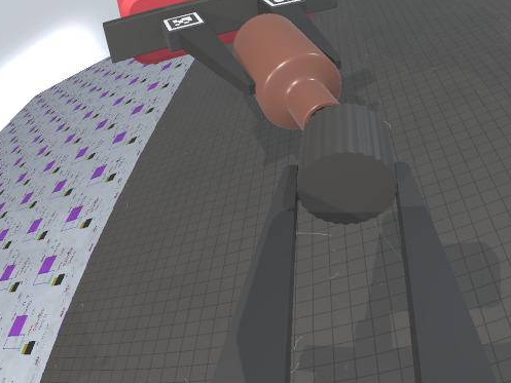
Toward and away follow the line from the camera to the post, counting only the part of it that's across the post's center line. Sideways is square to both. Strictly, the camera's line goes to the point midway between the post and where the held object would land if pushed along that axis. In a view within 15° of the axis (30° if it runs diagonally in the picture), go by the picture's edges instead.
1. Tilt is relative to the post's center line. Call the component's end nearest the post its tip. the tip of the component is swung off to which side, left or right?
right
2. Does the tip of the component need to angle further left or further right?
Further left
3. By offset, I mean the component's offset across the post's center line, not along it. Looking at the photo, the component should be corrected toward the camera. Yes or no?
No
